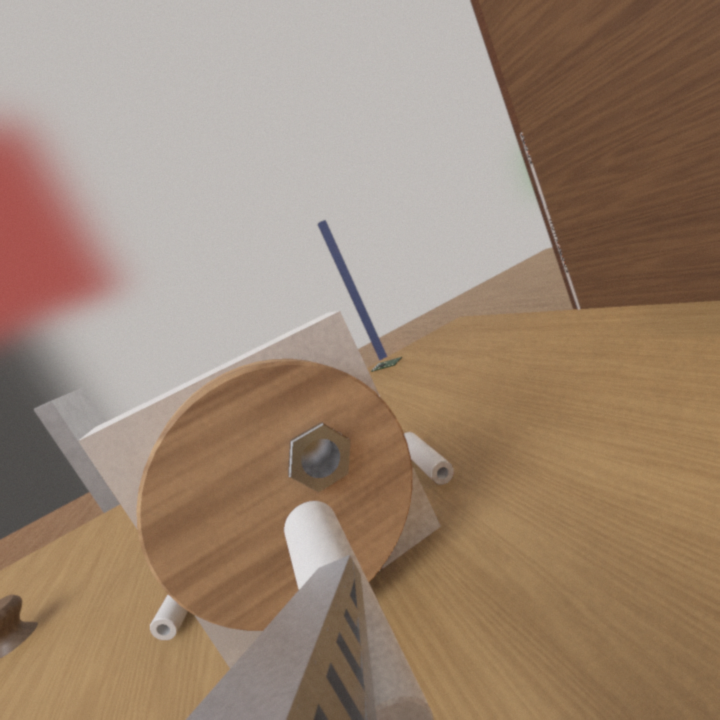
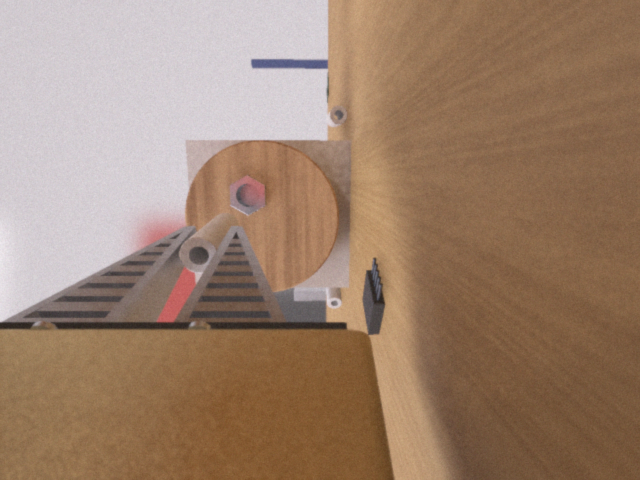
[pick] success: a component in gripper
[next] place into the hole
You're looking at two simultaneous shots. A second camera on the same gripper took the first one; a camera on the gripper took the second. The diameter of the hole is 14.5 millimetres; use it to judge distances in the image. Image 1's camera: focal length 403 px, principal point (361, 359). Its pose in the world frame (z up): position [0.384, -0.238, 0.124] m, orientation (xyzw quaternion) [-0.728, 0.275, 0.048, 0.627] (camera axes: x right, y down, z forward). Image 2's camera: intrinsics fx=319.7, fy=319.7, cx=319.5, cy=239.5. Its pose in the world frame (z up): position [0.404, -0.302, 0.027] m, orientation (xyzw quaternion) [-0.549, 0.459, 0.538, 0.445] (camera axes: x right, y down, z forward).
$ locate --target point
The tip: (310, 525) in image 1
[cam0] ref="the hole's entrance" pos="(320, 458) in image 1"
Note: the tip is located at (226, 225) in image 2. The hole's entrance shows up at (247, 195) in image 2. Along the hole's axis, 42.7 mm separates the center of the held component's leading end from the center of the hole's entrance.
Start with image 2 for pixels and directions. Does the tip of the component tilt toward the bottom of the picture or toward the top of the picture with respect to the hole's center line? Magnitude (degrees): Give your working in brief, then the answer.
Tip at (226, 225)
50 mm back along its center line: (200, 253)
If it were straight, that would be at (188, 245)
The difference has a component of 8.4 px toward the bottom of the picture
At about 2.76 px/mm, that's 8.4 / 2.76 = 3.0 mm
Its rear end leans asin(3.0 / 50) = 3° that way, so its tip points toward the top of the picture
Final answer: Up, 3 degrees

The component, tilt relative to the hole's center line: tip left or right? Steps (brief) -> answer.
Tip at (226, 225)
50 mm back along its center line: (200, 253)
If it were straight, that would be at (188, 245)
The difference has a component of 11.3 px right
At about 2.84 px/mm, that's 11.3 / 2.84 = 4.0 mm
Its rear end leans asin(4.0 / 50) = 5° that way, so its tip points left
Final answer: Left

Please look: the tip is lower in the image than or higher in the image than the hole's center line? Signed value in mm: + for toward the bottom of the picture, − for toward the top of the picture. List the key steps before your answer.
Tip at (226, 225), hole at (247, 195)
Gap along the axis ≈ 42.7 mm
Pushed straight in, it lands at (243, 216)
Its miss has a component of 21.2 px toward the bottom of the picture
Scale that way ≈ 1.58 px/mm
Offset = 21.2 / 1.58 = 13.4 mm
Final answer: 13.4

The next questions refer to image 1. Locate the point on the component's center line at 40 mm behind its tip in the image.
(360, 660)

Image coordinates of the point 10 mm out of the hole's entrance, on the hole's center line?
(328, 467)

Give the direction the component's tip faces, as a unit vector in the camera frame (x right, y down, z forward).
[-0.32, -0.16, 0.93]

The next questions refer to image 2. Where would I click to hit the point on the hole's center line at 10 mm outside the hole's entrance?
(244, 196)

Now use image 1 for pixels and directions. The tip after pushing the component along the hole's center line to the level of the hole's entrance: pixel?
(284, 471)
